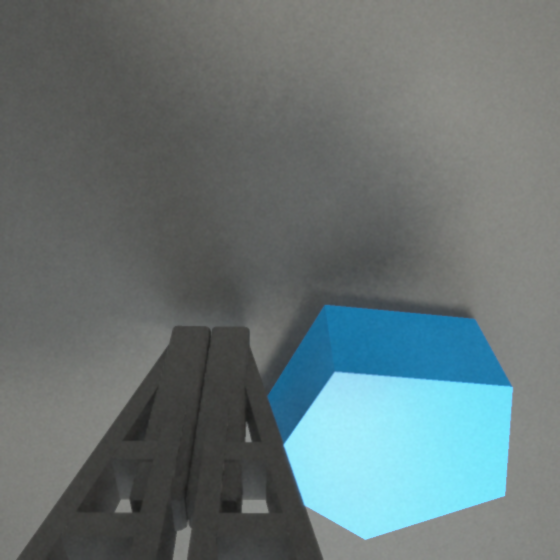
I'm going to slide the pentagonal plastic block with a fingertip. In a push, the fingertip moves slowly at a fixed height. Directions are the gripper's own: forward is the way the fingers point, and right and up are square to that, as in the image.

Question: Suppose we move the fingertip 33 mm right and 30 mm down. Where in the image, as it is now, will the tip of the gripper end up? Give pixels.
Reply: [365, 446]

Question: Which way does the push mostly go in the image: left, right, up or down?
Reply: right

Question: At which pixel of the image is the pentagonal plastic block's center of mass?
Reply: [385, 422]

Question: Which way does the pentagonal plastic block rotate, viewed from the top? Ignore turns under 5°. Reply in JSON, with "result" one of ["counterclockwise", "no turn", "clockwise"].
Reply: {"result": "counterclockwise"}

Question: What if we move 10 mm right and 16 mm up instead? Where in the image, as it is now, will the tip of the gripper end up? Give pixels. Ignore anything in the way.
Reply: [265, 272]

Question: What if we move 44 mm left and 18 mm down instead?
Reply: [3, 406]

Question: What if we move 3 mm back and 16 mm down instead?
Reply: [214, 412]
